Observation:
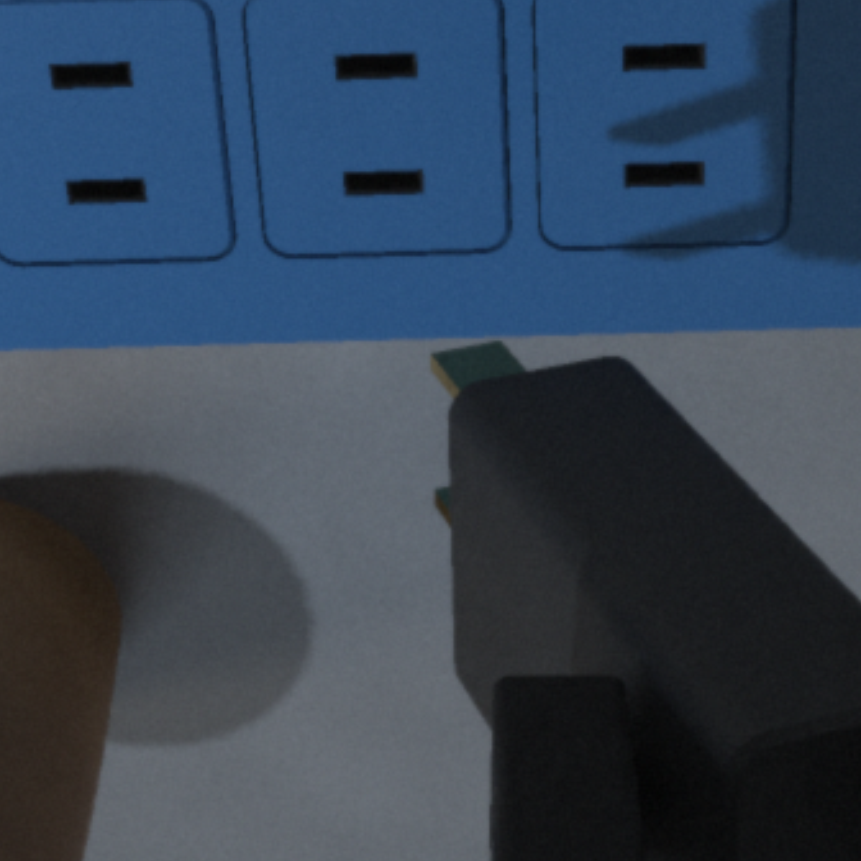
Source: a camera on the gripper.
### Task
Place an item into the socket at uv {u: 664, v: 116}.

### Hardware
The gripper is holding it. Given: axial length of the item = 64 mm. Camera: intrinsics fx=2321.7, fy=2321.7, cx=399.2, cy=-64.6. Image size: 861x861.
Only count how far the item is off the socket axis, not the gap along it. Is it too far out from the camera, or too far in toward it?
Too far out from the camera, 11.8 mm.
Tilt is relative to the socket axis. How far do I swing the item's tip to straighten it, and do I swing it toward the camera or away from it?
9°, toward the camera
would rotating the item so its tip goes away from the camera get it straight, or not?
no
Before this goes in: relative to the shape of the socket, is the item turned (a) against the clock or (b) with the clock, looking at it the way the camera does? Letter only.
b
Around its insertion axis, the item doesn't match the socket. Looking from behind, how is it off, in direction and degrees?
Clockwise by 3°
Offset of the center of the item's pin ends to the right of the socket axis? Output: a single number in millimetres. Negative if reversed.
-19.3
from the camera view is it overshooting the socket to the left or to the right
to the left
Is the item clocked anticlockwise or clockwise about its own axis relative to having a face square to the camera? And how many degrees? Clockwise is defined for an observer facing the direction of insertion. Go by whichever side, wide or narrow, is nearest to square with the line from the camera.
32 degrees clockwise
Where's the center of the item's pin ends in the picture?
(465, 420)
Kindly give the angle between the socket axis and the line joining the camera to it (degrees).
32
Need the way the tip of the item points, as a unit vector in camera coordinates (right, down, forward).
[-0.33, -0.27, 0.91]
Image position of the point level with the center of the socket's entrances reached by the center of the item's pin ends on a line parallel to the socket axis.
(465, 235)
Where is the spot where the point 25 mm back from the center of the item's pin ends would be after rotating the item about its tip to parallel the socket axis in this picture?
(466, 637)
